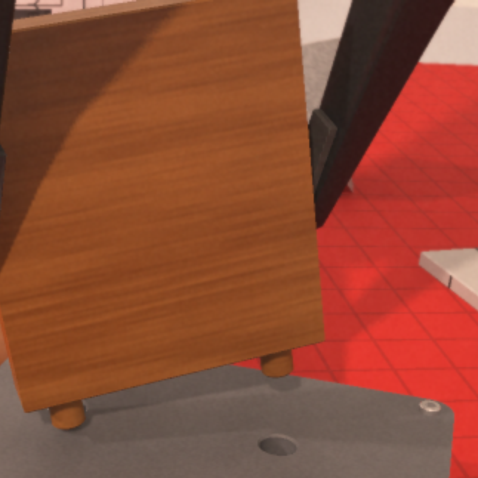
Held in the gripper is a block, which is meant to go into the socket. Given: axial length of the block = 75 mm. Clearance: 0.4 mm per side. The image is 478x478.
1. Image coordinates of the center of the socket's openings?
[171, 425]

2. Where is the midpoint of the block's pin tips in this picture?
[175, 397]

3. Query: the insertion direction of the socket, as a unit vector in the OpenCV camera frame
[-0.08, 0.85, 0.51]

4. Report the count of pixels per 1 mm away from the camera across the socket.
2.5

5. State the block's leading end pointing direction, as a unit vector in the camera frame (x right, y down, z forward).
[0.11, 0.87, 0.48]

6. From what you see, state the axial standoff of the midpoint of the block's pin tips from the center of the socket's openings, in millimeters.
5 mm

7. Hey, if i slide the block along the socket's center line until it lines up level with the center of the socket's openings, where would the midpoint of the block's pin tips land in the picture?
[174, 418]

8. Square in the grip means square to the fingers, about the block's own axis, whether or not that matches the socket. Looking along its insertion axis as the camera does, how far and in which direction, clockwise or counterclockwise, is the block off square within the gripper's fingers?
It's 12.9° clockwise off square in the fingers.

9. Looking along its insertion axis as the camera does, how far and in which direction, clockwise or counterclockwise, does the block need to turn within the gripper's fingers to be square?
It needs to turn 12.9° counterclockwise in the fingers.

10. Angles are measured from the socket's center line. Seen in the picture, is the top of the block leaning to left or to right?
left

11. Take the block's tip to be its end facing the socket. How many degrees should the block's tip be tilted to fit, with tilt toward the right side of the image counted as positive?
-11.2°

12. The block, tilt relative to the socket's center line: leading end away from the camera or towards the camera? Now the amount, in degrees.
Towards, 2.4 degrees

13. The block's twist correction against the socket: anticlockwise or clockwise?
The twist correction is clockwise.

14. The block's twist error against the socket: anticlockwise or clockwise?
The twist error is anticlockwise.

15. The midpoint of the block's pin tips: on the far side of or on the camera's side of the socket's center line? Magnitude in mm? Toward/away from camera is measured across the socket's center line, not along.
Far side, 3 mm

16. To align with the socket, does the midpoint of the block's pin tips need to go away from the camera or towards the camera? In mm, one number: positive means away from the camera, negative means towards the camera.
-3
